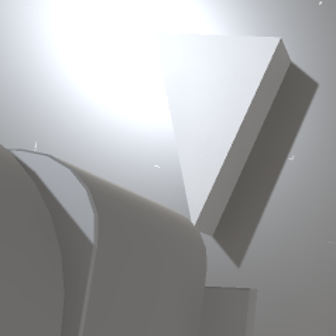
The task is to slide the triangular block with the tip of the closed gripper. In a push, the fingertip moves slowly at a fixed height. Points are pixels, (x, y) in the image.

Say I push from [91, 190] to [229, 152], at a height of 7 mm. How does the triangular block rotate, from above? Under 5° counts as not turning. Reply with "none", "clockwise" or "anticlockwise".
anticlockwise
